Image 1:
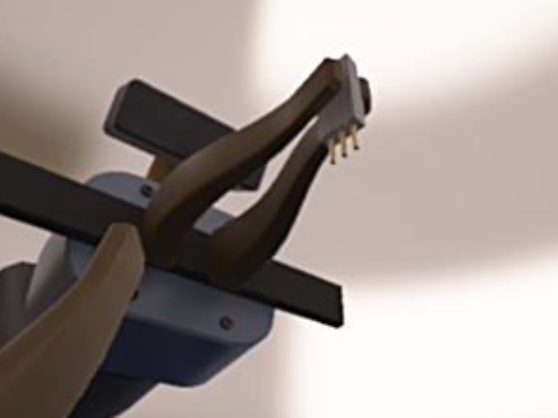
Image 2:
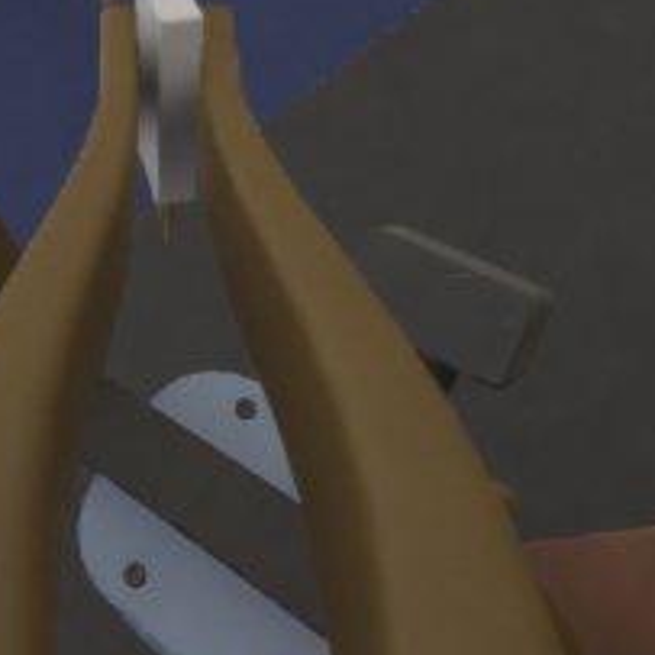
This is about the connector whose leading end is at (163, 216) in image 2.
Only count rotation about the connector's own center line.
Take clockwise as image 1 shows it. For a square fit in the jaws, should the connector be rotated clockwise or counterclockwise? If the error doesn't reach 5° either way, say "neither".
counterclockwise
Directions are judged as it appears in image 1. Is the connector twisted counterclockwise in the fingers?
no
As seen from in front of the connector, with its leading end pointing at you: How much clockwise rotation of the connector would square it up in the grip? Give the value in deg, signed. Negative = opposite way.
-12
